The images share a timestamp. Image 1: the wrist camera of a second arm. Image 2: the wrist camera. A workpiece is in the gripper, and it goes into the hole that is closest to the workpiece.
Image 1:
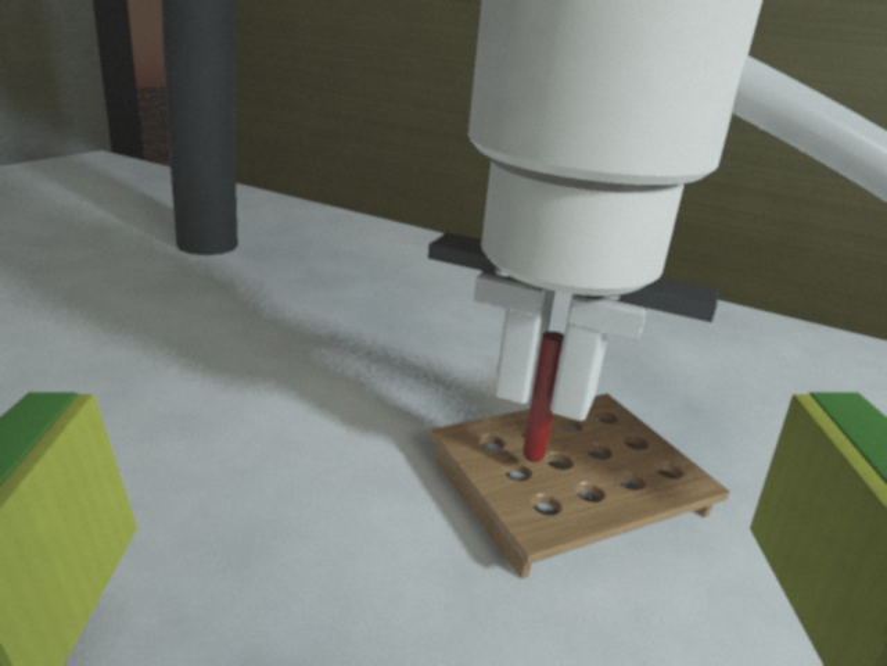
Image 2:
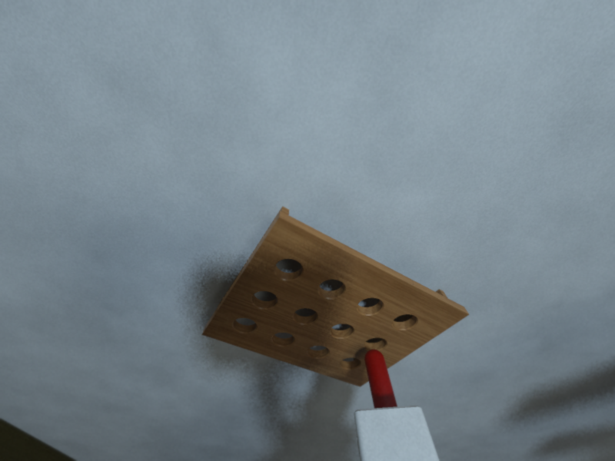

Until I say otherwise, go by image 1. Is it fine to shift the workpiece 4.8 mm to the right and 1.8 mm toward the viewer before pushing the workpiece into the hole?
No. That move goes the wrong way. Move the workpiece 4.8 mm to the left and 1.8 mm toward the viewer. Then guide it straight in.
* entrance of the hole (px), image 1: [517, 471]
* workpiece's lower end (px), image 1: [532, 460]
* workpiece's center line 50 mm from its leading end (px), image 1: [553, 342]
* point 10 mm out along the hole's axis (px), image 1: [521, 450]
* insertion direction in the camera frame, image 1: [-0.10, 0.89, 0.44]
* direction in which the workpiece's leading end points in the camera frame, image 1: [-0.09, 0.89, 0.44]
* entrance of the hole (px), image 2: [375, 344]
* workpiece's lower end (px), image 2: [372, 350]
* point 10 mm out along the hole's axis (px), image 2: [380, 365]
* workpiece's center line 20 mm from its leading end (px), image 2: [384, 400]
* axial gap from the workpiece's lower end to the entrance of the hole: 5.3 mm
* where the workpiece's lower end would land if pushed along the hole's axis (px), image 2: [369, 339]
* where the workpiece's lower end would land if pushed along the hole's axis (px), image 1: [530, 471]
